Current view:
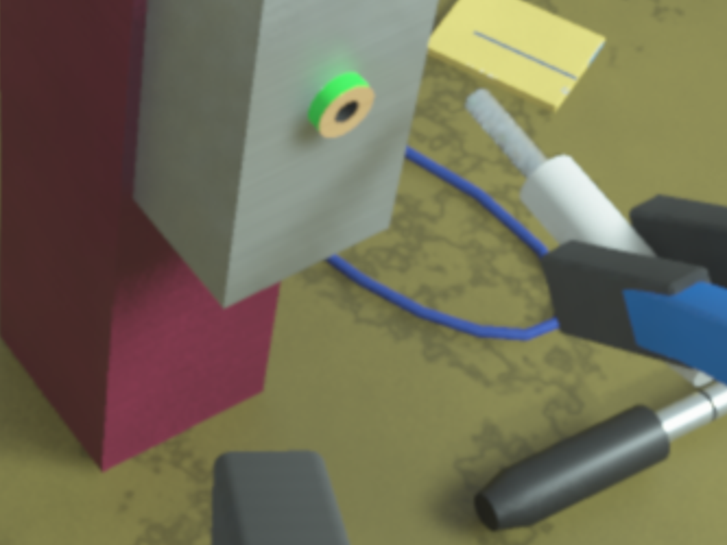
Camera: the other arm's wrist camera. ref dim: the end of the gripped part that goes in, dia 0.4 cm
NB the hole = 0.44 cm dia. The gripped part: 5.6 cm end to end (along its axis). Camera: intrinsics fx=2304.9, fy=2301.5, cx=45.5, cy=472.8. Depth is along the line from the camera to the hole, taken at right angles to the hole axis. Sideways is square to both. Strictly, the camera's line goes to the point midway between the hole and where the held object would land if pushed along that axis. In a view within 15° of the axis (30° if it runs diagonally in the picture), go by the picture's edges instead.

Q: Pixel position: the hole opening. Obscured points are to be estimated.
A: [346, 111]
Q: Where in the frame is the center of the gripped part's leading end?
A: [474, 97]
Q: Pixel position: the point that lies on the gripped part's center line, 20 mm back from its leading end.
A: [554, 189]
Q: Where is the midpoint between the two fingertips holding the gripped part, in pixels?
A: [610, 263]
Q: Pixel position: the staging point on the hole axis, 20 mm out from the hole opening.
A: [429, 203]
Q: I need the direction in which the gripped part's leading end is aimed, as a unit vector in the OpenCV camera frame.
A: [-0.49, -0.74, 0.47]
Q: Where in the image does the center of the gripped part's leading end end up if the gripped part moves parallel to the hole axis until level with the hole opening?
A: [455, 77]
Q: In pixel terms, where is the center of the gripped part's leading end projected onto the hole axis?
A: [365, 132]
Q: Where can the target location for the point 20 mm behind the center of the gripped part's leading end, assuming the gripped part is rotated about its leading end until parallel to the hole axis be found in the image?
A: [559, 185]
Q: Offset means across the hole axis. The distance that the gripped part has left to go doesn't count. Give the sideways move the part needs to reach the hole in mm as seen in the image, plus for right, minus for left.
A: -14.8 mm
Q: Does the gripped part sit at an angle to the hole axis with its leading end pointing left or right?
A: Right
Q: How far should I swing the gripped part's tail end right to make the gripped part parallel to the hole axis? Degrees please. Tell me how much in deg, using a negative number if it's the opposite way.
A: 2
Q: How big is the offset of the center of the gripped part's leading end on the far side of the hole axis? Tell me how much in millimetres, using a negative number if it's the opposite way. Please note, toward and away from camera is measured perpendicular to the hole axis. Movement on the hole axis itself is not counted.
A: 14.8
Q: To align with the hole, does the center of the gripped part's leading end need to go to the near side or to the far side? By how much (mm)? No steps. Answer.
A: Near side, 14.8 mm
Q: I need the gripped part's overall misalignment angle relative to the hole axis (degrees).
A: 2°
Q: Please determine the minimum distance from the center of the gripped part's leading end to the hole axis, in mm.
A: 20.9 mm
